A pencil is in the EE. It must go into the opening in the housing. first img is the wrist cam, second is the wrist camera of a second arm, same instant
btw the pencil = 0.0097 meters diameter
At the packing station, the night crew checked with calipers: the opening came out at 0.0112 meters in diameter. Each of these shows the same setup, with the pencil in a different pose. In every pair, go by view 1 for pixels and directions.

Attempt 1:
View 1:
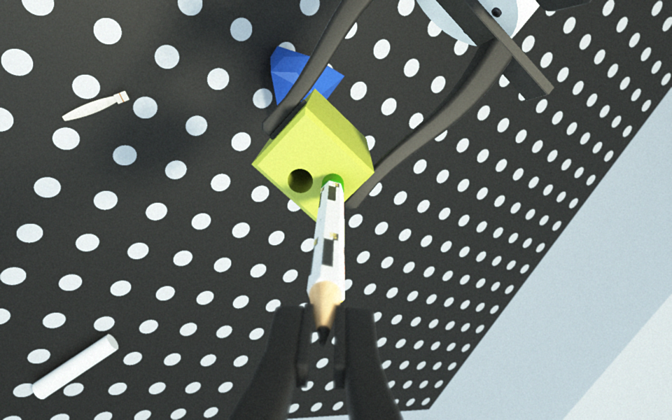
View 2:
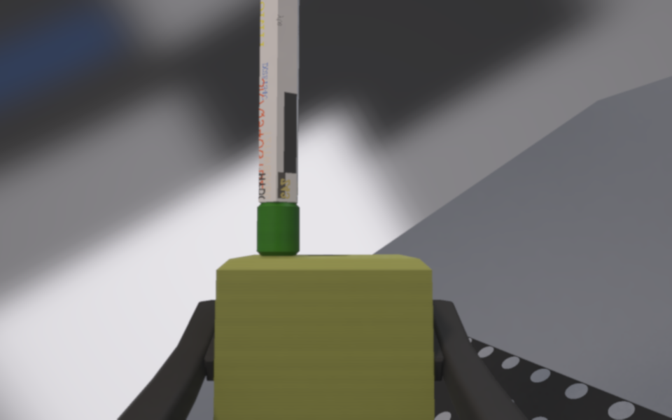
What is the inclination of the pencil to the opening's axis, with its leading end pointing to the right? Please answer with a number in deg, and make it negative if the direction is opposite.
0

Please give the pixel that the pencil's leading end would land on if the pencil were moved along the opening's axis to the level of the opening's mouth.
(332, 183)

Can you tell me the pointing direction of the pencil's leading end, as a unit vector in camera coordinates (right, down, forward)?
[0.02, -0.33, 0.95]

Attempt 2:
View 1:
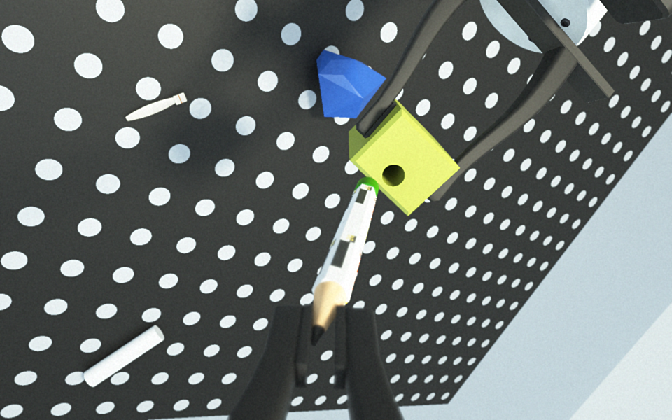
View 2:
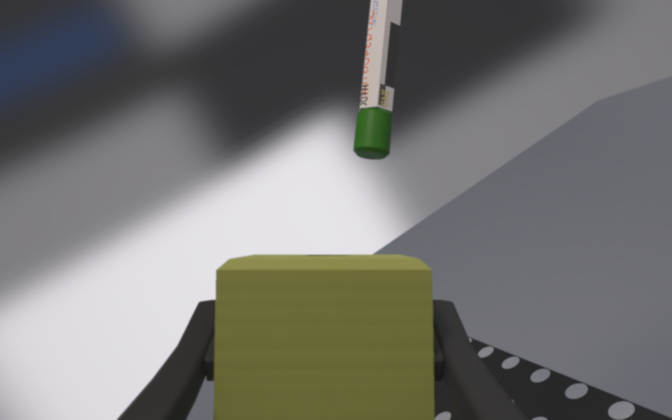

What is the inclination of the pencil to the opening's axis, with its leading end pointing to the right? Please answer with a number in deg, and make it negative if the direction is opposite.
7

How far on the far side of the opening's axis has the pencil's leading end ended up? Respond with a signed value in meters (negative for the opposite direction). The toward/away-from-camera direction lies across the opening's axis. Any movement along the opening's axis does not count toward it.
-0.0054

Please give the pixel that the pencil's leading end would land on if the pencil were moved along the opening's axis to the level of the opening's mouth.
(365, 171)

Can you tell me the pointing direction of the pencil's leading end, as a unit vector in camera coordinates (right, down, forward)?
[0.16, -0.31, 0.94]

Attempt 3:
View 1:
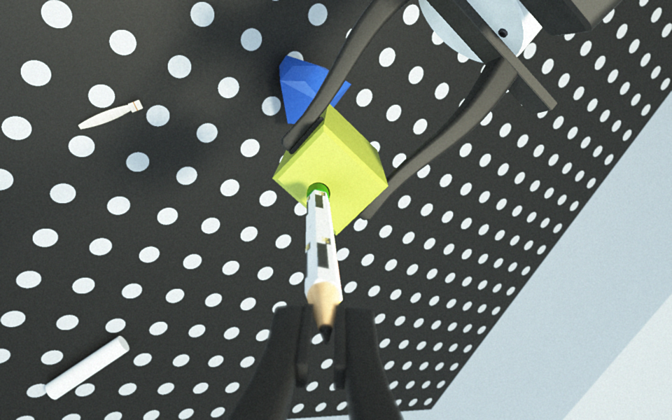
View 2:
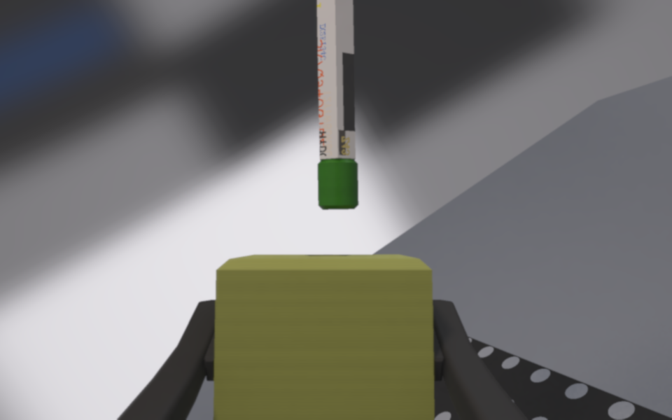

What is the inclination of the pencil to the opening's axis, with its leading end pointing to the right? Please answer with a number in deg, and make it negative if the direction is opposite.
-3

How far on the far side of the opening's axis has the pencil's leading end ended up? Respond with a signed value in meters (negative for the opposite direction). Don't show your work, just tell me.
-0.0039

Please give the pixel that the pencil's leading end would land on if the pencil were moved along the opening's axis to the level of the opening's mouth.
(318, 185)

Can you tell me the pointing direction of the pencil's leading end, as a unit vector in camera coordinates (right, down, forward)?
[-0.05, -0.29, 0.96]

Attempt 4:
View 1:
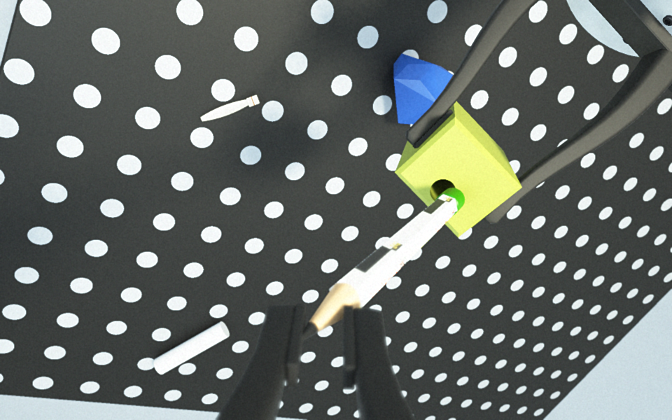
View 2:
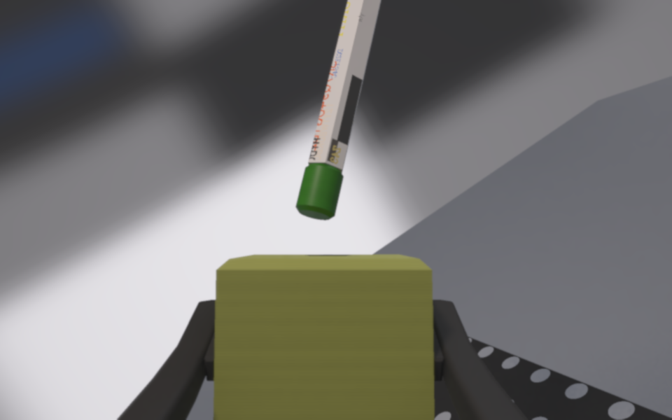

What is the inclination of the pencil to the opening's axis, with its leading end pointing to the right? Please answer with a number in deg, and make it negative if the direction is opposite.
16

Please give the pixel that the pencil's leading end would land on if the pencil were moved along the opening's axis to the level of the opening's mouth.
(453, 191)

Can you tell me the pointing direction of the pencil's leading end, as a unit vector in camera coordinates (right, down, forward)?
[0.48, -0.26, 0.84]
